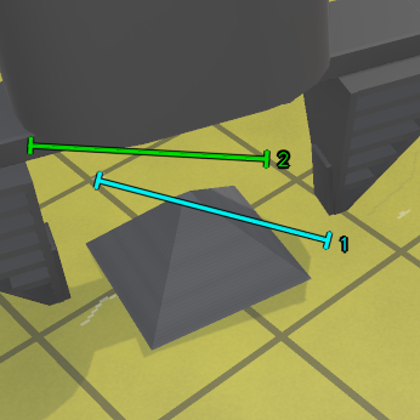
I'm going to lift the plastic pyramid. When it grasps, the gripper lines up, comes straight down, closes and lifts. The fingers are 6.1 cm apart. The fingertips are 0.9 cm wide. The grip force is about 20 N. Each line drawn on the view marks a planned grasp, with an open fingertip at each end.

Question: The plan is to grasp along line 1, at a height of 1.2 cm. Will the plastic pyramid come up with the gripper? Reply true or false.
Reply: false
